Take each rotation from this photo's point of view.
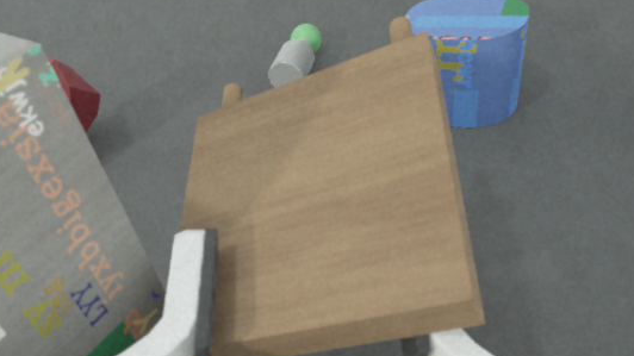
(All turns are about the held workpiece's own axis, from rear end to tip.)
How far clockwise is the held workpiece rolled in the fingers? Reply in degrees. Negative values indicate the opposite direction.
-30
